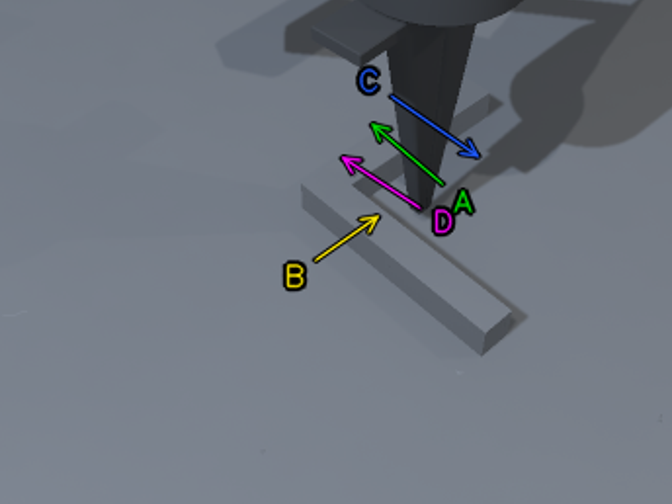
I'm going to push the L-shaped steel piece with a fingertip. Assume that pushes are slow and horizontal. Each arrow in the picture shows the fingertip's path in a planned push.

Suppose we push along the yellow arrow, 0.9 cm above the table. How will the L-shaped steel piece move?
It slides along with almost no turn.
